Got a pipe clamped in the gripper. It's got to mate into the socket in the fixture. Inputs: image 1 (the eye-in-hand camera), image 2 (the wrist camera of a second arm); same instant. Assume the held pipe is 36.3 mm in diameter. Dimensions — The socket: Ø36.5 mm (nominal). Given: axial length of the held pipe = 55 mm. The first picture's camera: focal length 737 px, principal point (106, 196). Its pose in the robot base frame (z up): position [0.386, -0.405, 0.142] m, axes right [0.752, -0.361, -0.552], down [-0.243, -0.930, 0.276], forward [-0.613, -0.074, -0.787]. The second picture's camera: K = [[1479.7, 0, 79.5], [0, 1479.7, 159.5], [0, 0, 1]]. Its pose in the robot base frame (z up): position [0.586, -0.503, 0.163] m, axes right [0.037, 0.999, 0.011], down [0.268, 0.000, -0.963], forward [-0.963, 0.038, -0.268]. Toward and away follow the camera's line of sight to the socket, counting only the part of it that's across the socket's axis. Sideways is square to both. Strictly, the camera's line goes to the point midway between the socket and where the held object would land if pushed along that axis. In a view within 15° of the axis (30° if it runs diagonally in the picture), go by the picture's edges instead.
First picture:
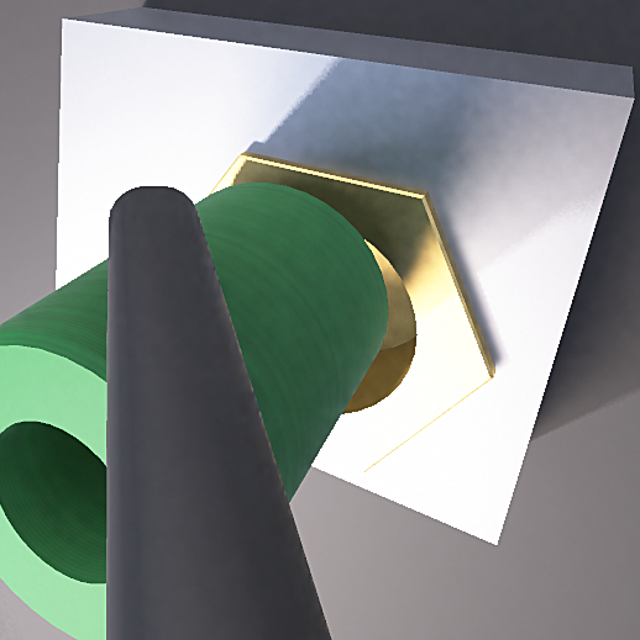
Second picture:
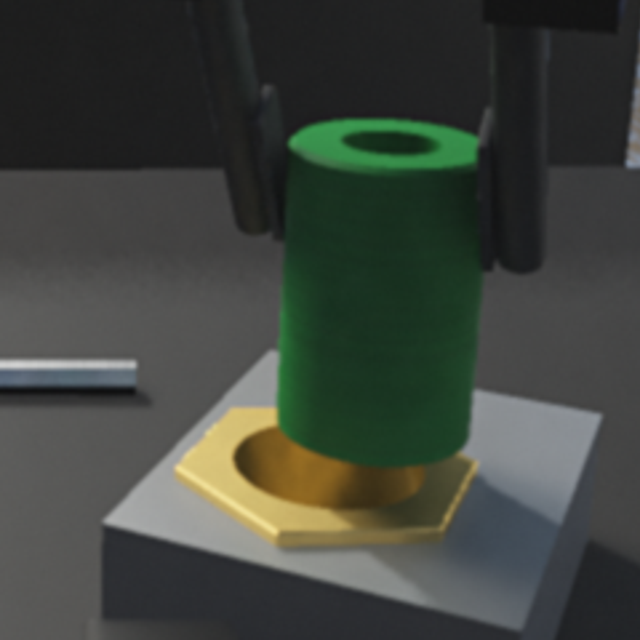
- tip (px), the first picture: (269, 292)
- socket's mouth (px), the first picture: (302, 316)
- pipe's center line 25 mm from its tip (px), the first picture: (197, 364)
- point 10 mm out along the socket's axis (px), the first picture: (280, 342)
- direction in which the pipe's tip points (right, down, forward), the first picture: [0.55, -0.28, 0.79]
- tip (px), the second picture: (371, 423)
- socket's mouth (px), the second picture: (327, 463)
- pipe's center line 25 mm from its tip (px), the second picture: (380, 299)
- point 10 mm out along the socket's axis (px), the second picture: (330, 415)
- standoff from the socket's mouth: 8.5 mm
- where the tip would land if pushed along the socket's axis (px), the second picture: (368, 463)
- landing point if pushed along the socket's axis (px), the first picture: (288, 273)
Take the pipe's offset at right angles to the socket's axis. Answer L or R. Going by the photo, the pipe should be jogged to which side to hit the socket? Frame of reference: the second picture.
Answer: L
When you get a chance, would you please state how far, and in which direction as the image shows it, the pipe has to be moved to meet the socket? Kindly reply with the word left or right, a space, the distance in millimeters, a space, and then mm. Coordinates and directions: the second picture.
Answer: left 7.7 mm
